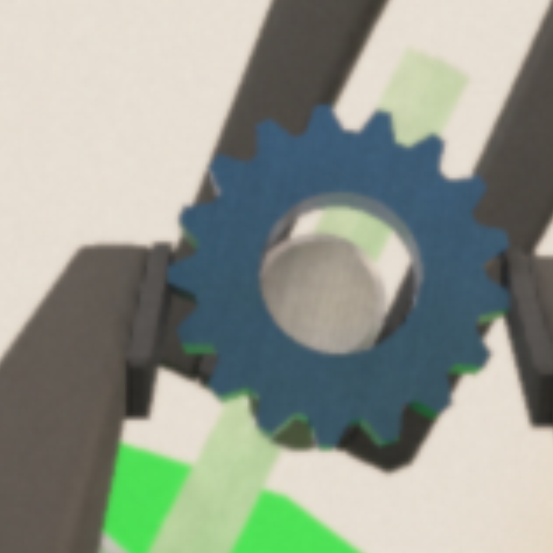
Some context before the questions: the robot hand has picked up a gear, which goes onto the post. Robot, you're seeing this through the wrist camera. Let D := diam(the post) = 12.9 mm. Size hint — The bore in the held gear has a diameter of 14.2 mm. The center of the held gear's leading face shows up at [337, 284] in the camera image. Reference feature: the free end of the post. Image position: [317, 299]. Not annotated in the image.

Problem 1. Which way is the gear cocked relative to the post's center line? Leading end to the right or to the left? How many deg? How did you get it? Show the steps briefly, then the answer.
Leading end at [337, 284]
10 mm back along its center line: [341, 269]
If it were straight, that would be at [341, 269]
The difference has a component of 0.0 px to the right
At about 11.52 px/mm, that's 0.0 / 11.52 = 0.0 mm
Its tail end leans asin(0.0 / 10) = 0° that way
Answer: 0°
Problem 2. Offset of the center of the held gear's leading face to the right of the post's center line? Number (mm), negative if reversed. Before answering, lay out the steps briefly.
Leading end at [337, 284], post at [317, 299]
Gap along the axis ≈ 1.3 mm
Pushed straight on, it lands at [337, 286]
Its miss has a component of 19.6 px to the right
Scale that way ≈ 10.8 px/mm
Offset = 19.6 / 10.8 = 1.8 mm
Answer: 1.8
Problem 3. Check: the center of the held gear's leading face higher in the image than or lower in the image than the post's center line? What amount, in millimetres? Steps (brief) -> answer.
Leading end at [337, 284], post at [317, 299]
Gap along the axis ≈ 1.3 mm
Pushed straight on, it lands at [337, 286]
Its miss has a component of 13.9 px toward the top of the picture
Scale that way ≈ 10.8 px/mm
Offset = 13.9 / 10.8 = 1.3 mm
Answer: 1.3 mm higher
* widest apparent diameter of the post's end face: 120 px
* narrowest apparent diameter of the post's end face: 119 px
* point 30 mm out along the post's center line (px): [325, 251]
